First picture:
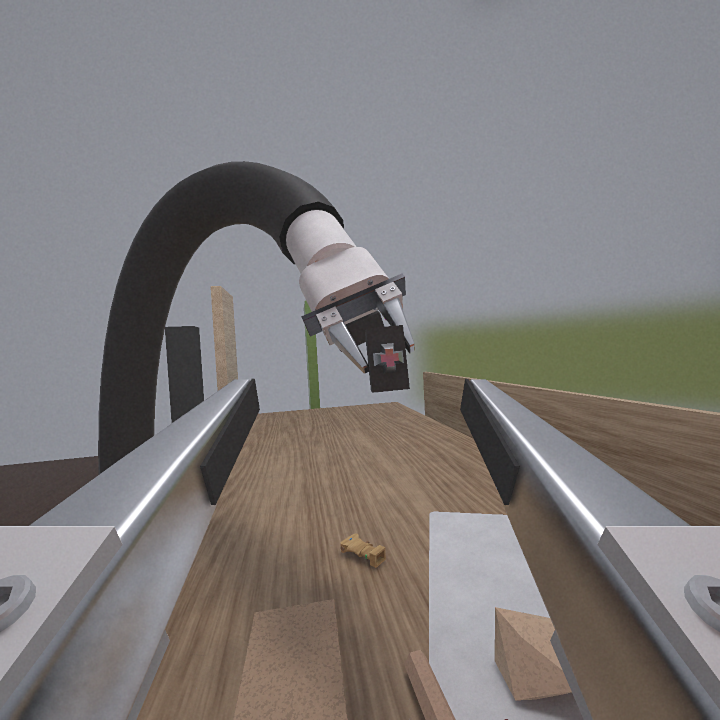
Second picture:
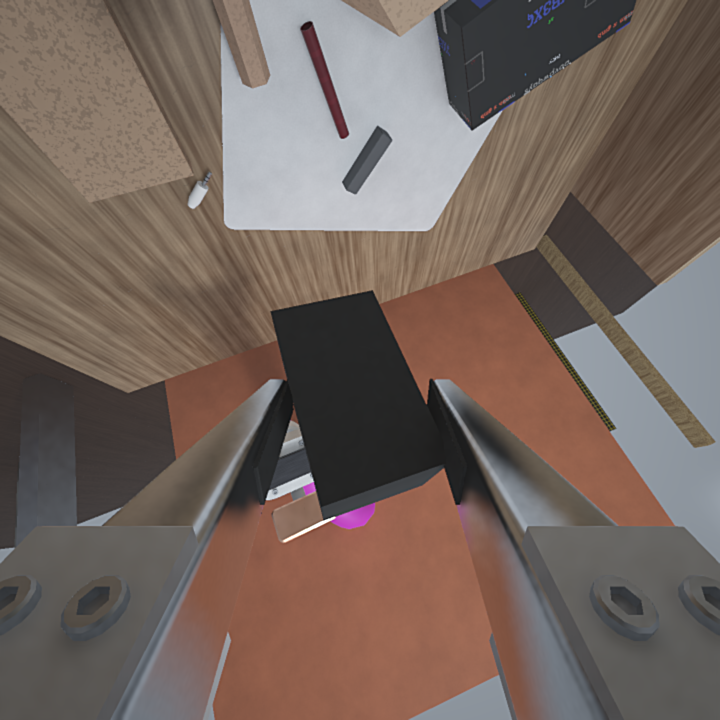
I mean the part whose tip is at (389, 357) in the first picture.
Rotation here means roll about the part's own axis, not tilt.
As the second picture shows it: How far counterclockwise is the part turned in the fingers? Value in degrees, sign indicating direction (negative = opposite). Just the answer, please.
19
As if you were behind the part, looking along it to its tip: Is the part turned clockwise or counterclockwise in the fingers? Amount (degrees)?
19° counterclockwise
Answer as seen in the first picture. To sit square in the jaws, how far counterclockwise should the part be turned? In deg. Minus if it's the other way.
19
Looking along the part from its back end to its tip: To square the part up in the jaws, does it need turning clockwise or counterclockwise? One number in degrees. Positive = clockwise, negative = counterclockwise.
19
